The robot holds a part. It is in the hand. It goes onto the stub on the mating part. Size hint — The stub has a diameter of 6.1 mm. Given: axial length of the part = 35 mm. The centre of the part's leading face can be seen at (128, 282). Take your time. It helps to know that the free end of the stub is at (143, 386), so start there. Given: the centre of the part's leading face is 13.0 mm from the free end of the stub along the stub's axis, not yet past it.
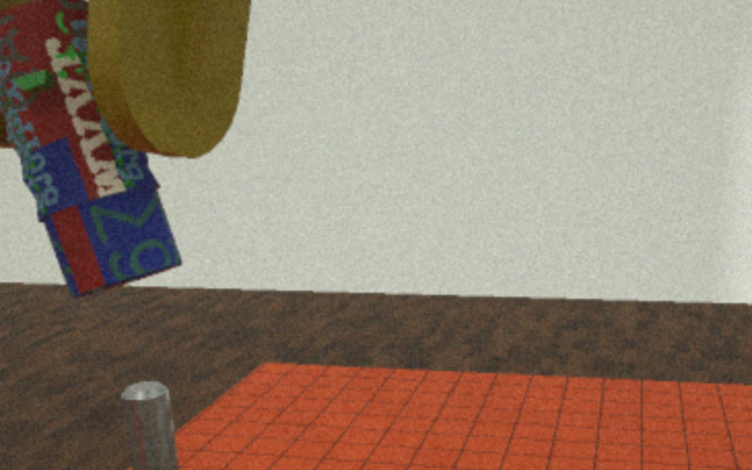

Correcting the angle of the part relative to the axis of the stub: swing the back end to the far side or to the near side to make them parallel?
near side
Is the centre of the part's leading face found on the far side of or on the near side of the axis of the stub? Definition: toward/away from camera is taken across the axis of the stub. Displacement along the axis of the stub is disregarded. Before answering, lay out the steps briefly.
Leading end at (128, 282), stub at (143, 386)
Gap along the axis ≈ 13.0 mm
Pushed straight on, it lands at (142, 375)
Its miss has a component of 11.3 px to the far side
Scale that way ≈ 2.03 px/mm
Offset = 11.3 / 2.03 = 5.6 mm
=> far side
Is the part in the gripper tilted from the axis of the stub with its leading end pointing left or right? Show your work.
Leading end at (128, 282)
30 mm back along its center line: (48, 59)
If it were straight, that would be at (92, 45)
The difference has a component of 47.3 px left
At about 8.28 px/mm, that's 47.3 / 8.28 = 5.7 mm
Its back end leans asin(5.7 / 30) = 11° that way, so its leading end points right
=> right
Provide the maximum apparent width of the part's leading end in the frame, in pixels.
117 px
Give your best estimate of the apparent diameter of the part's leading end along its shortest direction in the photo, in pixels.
3 px
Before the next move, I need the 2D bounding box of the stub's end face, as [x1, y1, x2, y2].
[127, 381, 160, 391]
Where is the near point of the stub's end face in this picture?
(144, 390)
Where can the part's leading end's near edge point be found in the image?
(125, 281)
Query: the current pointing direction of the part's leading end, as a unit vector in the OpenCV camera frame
[0.30, 0.94, 0.14]
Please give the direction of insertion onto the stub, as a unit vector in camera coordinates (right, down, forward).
[0.06, 0.96, 0.28]
